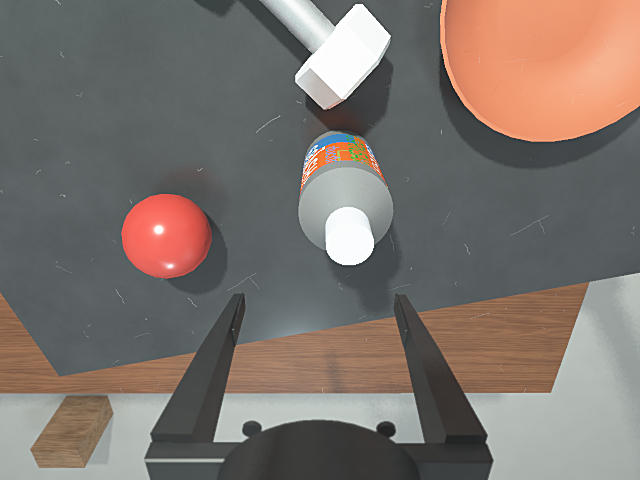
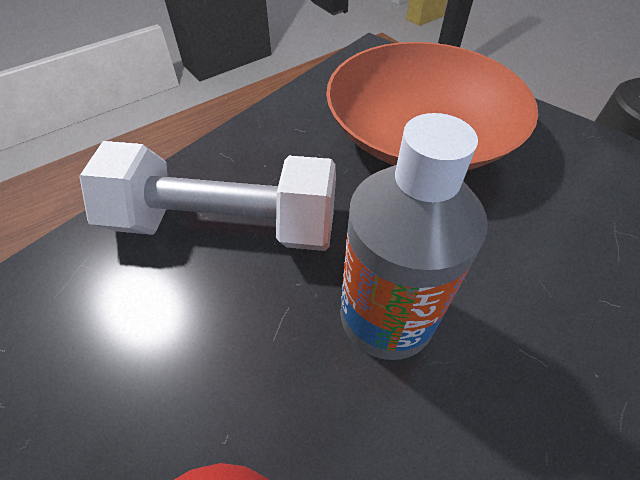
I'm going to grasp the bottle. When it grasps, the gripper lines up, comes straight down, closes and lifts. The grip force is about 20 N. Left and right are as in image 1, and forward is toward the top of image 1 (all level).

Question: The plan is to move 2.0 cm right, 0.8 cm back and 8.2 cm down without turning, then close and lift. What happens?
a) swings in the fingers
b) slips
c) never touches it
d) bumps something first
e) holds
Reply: e

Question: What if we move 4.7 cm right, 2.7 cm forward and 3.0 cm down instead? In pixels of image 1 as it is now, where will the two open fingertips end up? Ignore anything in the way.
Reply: (347, 220) and (486, 221)

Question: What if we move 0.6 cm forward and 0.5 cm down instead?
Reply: (245, 283) and (393, 284)

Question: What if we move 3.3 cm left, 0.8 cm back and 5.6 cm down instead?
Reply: (205, 255) and (321, 255)

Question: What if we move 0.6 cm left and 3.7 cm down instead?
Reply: (244, 259) and (371, 260)
